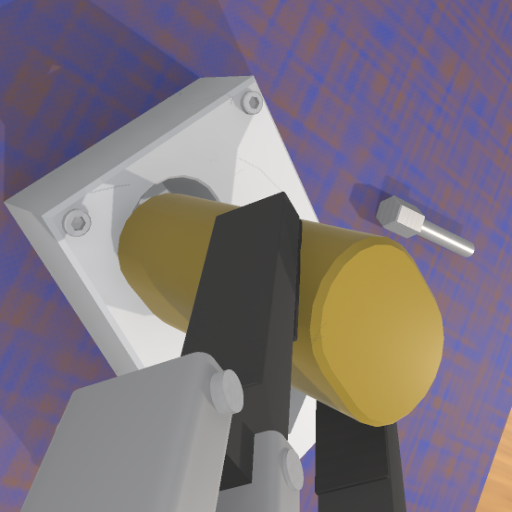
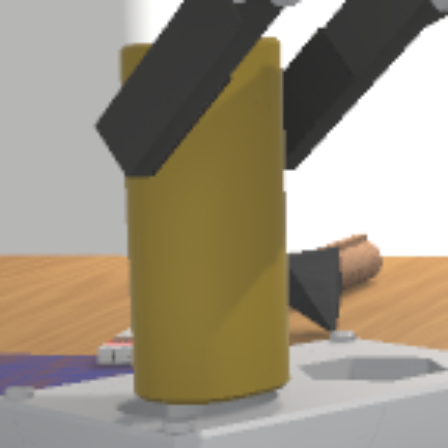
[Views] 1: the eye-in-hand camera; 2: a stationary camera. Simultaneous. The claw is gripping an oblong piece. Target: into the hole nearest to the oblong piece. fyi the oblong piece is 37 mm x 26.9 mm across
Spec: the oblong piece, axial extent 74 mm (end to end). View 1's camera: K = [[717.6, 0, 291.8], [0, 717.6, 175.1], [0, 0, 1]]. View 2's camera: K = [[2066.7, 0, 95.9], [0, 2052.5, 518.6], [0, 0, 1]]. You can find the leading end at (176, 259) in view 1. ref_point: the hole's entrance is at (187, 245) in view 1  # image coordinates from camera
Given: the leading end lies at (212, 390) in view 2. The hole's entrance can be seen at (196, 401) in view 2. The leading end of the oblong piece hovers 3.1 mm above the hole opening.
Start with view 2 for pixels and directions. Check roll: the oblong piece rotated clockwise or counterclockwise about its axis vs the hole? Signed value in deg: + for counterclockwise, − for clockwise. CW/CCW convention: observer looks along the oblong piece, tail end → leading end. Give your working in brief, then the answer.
Across its leading end, its midline runs from (171, 385) to (254, 395)
Matched to the hole, that would run from (177, 383) to (249, 396)
So it's rolled about 8° counterclockwise
Answer: 8
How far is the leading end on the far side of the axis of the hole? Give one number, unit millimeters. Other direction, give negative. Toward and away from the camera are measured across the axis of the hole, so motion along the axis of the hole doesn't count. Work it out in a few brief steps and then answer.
View 2: leading end at (212, 390), hole at (196, 401)
View 1: leading end at (176, 259), hole at (187, 245)
Let g be the gap along the axis, d the offset away from view 2's camera, and s the offset to the right in view 2
s ≈ 3.5 mm
In view 2 it looks 2.2 mm out along the axis: 0.98 g + 0.18 d = 2.2
In view 1 it looks -1.5 mm out along the axis: 0.53 g + 0.83 d + 0.18 s = -1.5
Solving: g = 3.1 mm, d = -4.5 mm
Answer: -4.5
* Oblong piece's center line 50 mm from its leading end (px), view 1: (299, 303)
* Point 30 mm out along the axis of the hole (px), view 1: (253, 265)
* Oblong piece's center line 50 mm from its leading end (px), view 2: (204, 158)
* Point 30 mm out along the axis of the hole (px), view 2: (191, 265)
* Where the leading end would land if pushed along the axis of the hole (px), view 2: (212, 404)
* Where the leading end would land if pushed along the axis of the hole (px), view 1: (170, 257)
